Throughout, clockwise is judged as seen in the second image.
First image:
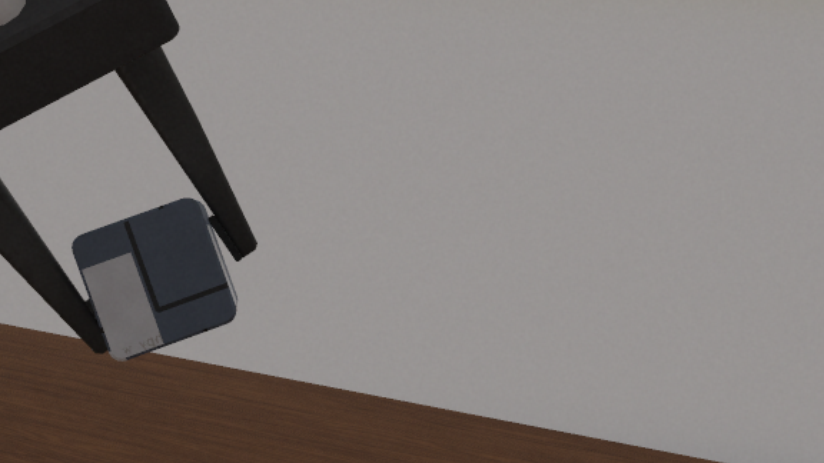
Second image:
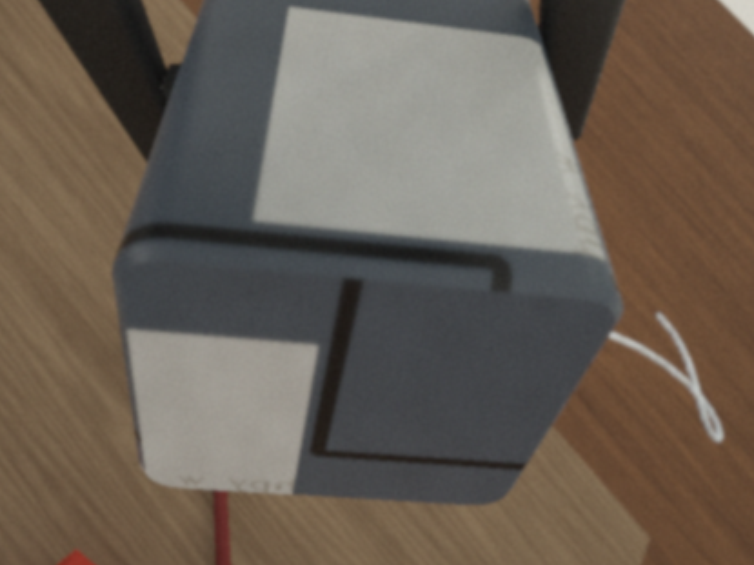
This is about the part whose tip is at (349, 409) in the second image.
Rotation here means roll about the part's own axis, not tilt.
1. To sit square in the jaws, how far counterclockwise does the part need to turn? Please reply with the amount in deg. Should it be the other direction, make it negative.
14.5
